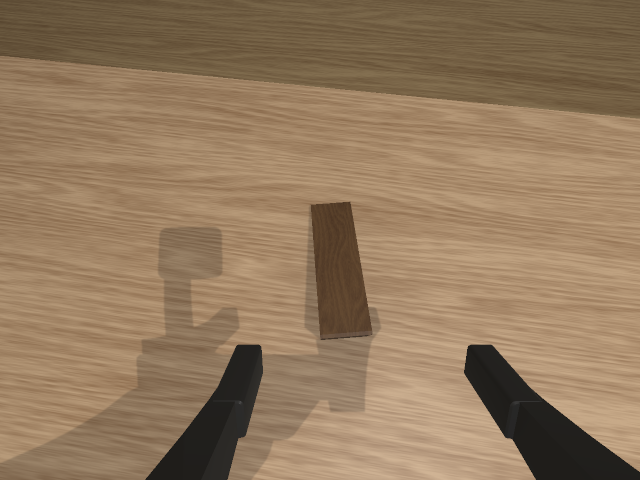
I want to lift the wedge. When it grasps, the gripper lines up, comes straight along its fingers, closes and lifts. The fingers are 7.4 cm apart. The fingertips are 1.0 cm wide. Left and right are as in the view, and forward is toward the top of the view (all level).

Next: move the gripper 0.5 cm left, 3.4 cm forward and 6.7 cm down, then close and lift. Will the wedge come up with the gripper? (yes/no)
yes

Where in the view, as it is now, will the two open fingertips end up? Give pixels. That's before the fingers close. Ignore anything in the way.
[279, 295] and [401, 295]

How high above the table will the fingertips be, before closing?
0.9 cm

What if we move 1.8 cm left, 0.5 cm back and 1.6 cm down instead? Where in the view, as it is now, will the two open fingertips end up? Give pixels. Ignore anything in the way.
[224, 370] and [404, 371]
